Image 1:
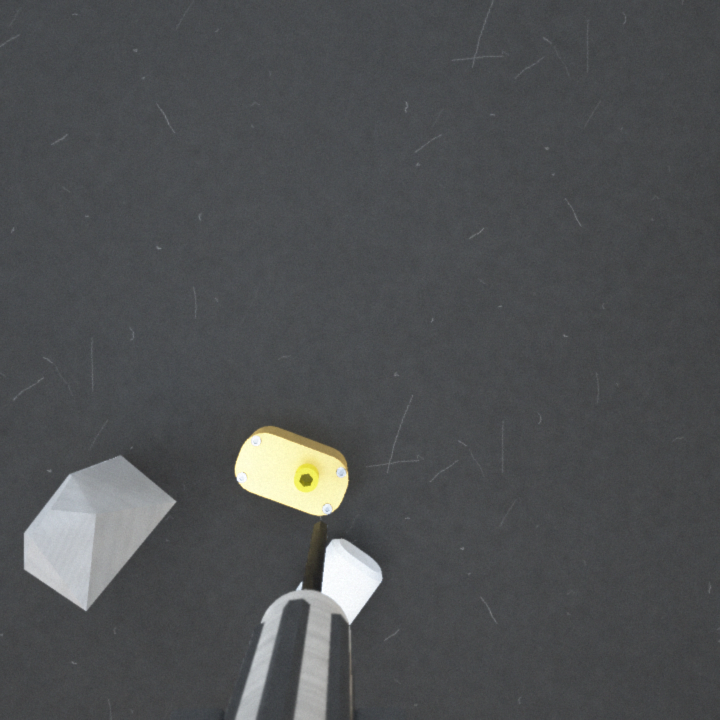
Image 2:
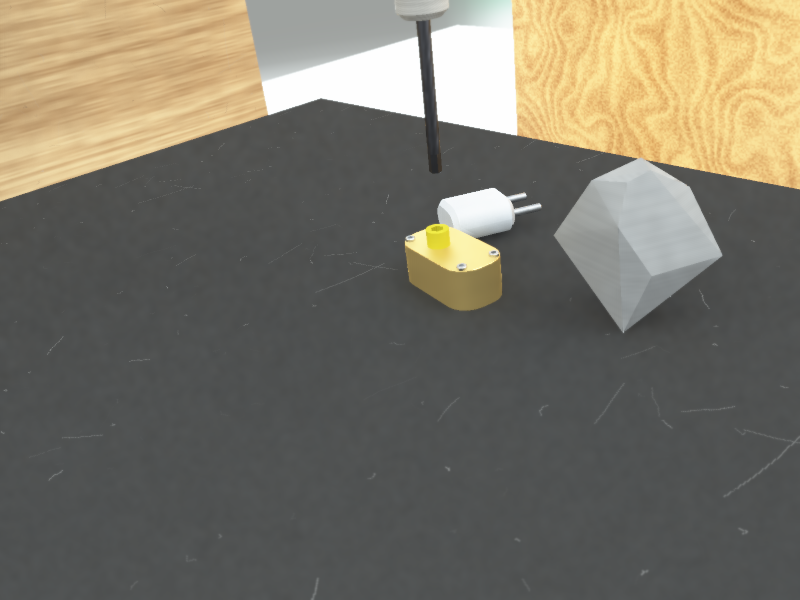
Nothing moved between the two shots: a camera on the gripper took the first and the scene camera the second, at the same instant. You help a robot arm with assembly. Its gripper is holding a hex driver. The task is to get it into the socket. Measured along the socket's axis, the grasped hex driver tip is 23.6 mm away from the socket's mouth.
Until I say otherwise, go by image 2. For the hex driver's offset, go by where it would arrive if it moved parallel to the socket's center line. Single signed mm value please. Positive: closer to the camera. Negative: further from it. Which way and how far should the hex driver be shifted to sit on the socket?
15.4
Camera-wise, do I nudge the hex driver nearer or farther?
nearer
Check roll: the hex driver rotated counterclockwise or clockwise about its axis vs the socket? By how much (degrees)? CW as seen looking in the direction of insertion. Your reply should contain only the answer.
Counterclockwise, 20.3°
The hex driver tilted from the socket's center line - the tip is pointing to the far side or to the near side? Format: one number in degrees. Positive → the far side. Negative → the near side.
1.5
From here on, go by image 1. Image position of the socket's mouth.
(306, 480)
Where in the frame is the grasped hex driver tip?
(320, 527)
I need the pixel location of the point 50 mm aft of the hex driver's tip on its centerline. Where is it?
(312, 586)
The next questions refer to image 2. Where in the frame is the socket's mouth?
(437, 228)
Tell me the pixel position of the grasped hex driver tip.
(435, 171)
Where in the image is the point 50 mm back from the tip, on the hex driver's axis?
(427, 69)
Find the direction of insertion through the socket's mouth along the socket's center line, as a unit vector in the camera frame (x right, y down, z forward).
[0.12, 0.86, 0.49]
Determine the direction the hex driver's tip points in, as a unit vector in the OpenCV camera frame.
[0.10, 0.85, 0.51]
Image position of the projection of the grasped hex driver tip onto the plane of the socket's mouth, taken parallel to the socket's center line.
(440, 215)
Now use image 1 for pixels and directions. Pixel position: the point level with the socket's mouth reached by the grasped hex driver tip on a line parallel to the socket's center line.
(322, 508)
